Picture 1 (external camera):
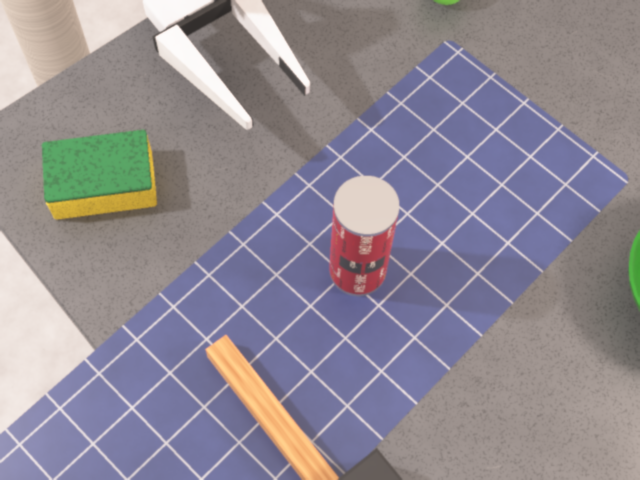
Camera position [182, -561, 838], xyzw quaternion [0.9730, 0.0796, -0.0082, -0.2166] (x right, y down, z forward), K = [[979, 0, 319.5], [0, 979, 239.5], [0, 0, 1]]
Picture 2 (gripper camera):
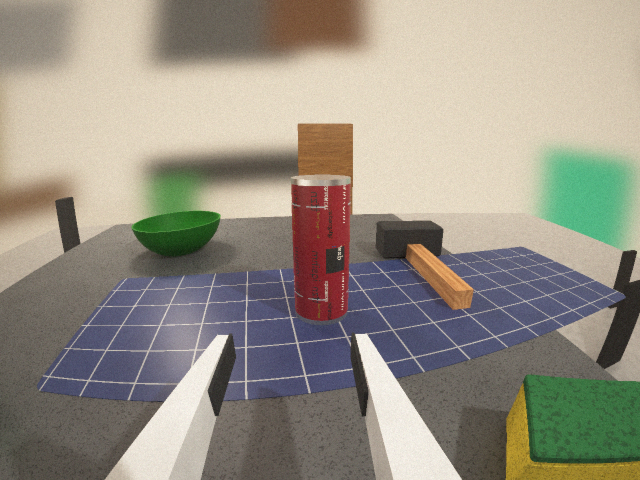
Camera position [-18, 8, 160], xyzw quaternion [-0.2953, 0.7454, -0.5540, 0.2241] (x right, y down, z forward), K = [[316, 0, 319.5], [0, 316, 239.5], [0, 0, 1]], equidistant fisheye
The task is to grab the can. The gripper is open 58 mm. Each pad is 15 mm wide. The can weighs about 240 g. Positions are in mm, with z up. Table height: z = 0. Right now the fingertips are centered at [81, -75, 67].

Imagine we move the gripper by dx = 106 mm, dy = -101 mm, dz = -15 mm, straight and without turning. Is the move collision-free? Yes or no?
No
